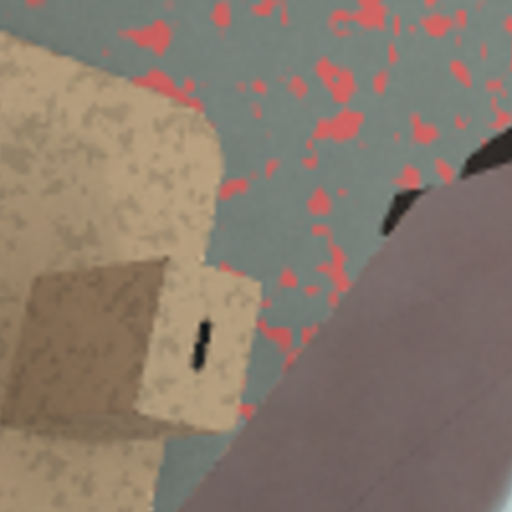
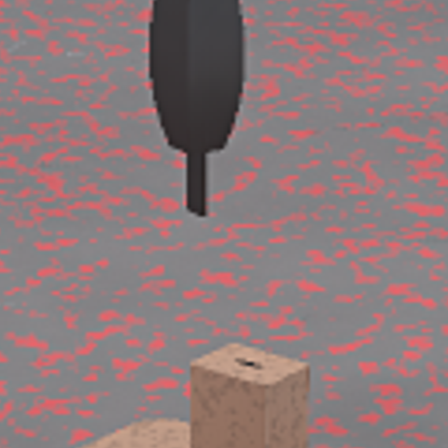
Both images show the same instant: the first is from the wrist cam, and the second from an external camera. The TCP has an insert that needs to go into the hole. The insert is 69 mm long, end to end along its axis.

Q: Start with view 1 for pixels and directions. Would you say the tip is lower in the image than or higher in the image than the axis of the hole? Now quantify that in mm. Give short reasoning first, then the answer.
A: Tip at (392, 214), hole at (201, 345)
Gap along the axis ≈ 22.5 mm
Pushed straight in, it lands at (226, 238)
Its miss has a component of 102.2 px up in the image
Scale that way ≈ 10.1 px/mm
Offset = 102.2 / 10.1 = 10.1 mm
Answer: Higher, 10.1 mm
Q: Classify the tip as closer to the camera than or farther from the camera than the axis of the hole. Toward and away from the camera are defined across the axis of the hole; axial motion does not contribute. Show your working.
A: View 1: tip at (392, 214), hole at (201, 345)
View 2: tip at (196, 212), hole at (249, 364)
Let g be the gap along the axis, d the offset away from view 1's camera, and s the offset downward in view 1
s ≈ -10.1 mm
In view 1 it looks 17.2 mm out along the axis: 0.64 g + 0.77 d + 0.03 s = 17.2
In view 2 it looks 23.5 mm out along the axis: 0.93 g + 0.34 d - 0.11 s = 23.5
Solving: g = 22.6 mm, d = 3.9 mm
Answer: Farther
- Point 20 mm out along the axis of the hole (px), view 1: (350, 328)
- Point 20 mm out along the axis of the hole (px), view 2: (250, 242)
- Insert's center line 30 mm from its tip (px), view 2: (196, 28)
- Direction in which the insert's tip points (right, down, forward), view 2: [0.00, 0.97, 0.25]
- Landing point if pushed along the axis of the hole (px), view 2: (196, 348)
